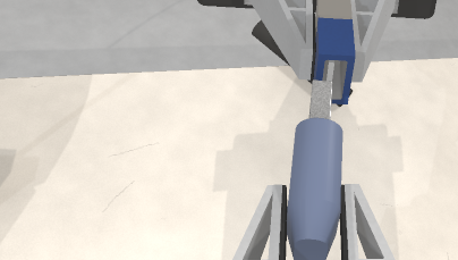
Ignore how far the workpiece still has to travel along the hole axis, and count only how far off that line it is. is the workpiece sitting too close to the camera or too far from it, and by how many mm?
too far from the camera, 2.5 mm
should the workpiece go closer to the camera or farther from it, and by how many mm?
closer to the camera, 2.5 mm
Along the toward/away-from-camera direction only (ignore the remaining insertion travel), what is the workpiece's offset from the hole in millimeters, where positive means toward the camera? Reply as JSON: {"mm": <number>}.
{"mm": -2.5}
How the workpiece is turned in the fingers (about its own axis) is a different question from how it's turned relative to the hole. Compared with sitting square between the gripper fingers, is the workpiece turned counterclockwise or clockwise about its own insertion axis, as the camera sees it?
Clockwise
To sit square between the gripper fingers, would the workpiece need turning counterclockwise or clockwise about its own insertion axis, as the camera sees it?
Counterclockwise
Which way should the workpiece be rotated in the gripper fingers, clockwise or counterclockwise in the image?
Counterclockwise
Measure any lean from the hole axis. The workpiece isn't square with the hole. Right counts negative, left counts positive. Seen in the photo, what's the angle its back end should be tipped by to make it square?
-3.9°
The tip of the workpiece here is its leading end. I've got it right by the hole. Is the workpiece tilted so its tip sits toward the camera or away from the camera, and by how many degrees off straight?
Tip toward the camera, 5.9°
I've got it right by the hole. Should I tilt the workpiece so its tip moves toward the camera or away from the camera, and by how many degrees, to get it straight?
Tip away from the camera, 5.9°
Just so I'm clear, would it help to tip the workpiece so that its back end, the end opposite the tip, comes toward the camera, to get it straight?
Yes
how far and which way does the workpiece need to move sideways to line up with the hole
3.1 mm right
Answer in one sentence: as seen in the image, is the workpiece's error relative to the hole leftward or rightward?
Its error is leftward.
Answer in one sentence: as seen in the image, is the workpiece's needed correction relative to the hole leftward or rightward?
Its needed correction is rightward.
